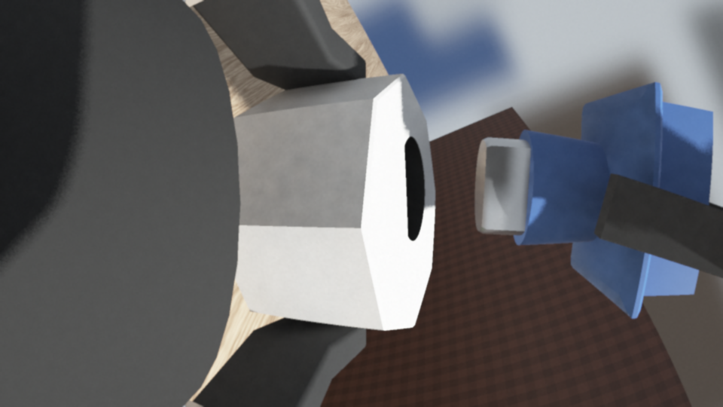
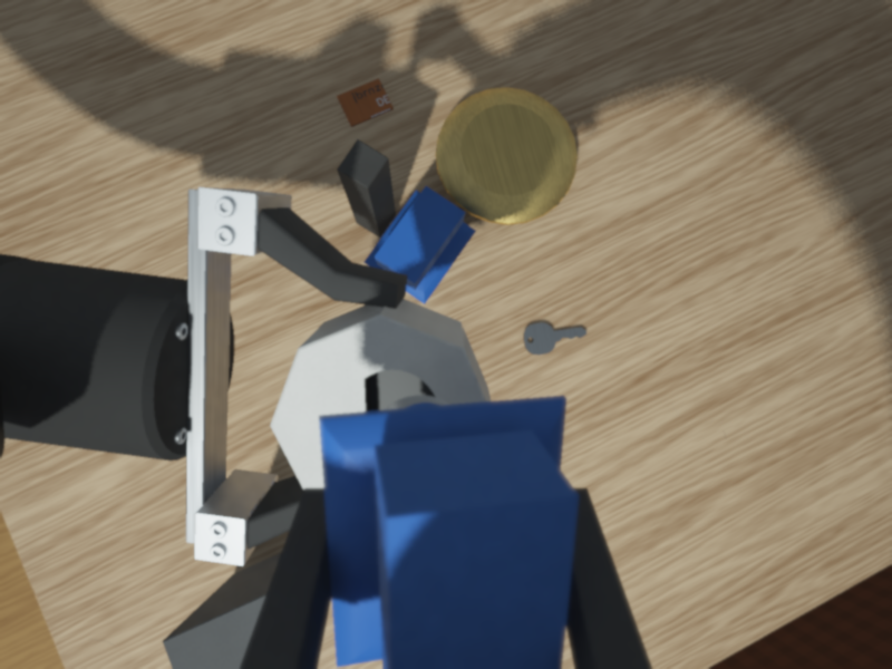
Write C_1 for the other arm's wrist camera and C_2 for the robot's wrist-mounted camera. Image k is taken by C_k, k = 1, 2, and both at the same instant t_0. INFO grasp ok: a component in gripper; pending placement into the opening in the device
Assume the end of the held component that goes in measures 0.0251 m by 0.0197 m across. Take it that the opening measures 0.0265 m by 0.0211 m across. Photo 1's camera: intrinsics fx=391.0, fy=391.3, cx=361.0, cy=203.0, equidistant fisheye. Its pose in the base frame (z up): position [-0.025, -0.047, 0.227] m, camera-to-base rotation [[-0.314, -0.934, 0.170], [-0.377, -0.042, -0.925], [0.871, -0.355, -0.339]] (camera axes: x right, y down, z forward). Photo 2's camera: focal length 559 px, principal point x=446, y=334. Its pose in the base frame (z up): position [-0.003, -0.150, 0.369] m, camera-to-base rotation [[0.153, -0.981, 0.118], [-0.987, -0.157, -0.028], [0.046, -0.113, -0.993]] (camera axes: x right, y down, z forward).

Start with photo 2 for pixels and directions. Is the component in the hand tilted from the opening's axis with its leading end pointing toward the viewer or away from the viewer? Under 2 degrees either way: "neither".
Toward
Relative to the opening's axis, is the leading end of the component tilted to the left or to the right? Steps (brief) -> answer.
Leading end at x=415, y=437
50 mm back along its center line: x=459, y=577
If it were straight, that would be at x=400, y=561
The difference has a component of 61.8 px to the right
At about 5.8 px/mm, that's 61.8 / 5.8 = 10.7 mm
Its back end leans asin(10.7 / 50) = 12° that way, so its leading end points to the left
So: Left
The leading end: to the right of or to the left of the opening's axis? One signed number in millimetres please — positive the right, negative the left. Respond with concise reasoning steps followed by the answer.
Leading end at x=415, y=437, opening at x=392, y=414
Gap along the axis ≈ 16.4 mm
Pushed straight in, it lands at x=418, y=413
Its miss has a component of 25.4 px to the right
Scale that way ≈ 3.51 px/mm
Offset = 25.4 / 3.51 = 7.2 mm
So: +7.2
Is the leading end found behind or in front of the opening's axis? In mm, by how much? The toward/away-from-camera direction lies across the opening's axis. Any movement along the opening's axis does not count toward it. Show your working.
Photo 2: leading end at x=415, y=437, opening at x=392, y=414
Photo 1: leading end at x=480, y=185, opening at x=413, y=188
Let g be the gap along the axis, d the offset away from photo 2's camera, and s the offset to the right in photo 2
s ≈ 7.2 mm
In photo 2 it looks 4.5 mm out along the axis: 0.38 g + 0.92 d - 0.05 s = 4.5
In photo 1 it looks 17.7 mm out along the axis: 0.97 g - 0.03 d + 0.24 s = 17.7
Solving: g = 16.4 mm, d = -1.5 mm
So: In front, 1.5 mm
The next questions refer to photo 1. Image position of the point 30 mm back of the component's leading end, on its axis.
x=585, y=191
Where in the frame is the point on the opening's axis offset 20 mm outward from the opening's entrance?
x=493, y=187
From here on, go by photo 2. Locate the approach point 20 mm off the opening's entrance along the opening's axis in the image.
x=385, y=444
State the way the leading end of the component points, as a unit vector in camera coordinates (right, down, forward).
[-0.20, -0.31, 0.93]
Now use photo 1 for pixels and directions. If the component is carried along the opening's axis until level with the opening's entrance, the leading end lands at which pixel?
x=420, y=186
